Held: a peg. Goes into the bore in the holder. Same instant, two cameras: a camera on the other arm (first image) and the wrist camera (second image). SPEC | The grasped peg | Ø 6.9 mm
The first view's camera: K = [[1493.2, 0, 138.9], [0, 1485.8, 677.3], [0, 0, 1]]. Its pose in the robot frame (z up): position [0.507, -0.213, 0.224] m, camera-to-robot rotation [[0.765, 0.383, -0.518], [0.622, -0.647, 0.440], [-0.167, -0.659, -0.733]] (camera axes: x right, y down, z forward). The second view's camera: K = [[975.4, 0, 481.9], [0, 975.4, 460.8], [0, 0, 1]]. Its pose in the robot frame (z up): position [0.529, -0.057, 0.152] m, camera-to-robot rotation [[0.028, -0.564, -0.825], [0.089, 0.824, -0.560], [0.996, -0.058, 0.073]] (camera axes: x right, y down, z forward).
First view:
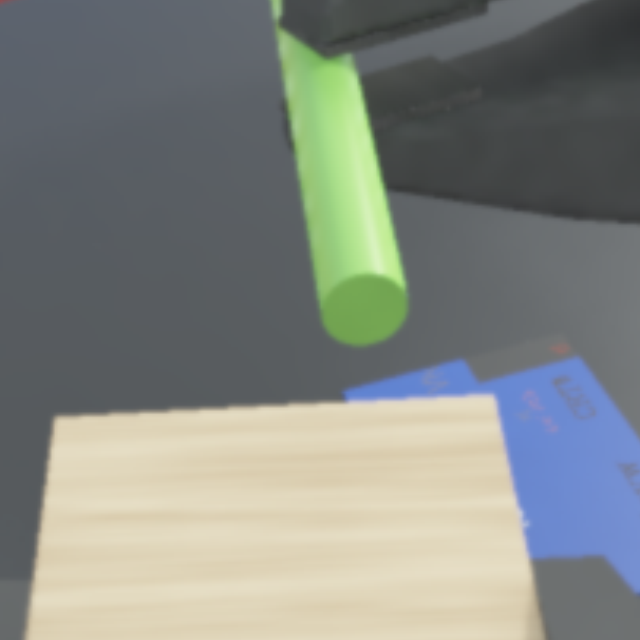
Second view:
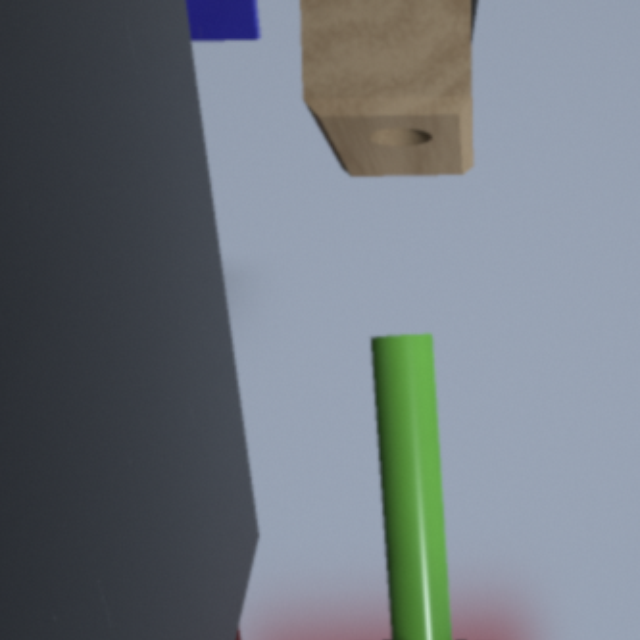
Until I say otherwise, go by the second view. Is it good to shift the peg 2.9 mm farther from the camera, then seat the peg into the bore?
No. Swing the peg's back end 3° left and 3° closer to the camera, pivoting on its leading end. Then make that move, and guide it straight in.
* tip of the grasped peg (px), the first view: (364, 309)
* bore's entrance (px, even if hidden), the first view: (343, 485)
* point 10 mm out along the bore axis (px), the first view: (336, 401)
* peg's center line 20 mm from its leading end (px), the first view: (339, 180)
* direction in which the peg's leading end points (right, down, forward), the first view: [0.01, 0.75, -0.66]
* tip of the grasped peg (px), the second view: (401, 335)
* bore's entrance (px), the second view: (400, 137)
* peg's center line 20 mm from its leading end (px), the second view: (413, 513)
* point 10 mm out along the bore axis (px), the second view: (402, 226)
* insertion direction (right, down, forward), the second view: [-0.02, -1.00, -0.05]
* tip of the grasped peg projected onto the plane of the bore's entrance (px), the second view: (397, 130)
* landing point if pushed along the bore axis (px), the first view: (385, 485)
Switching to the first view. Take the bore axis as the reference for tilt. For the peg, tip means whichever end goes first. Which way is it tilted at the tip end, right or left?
right
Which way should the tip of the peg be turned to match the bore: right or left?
Left
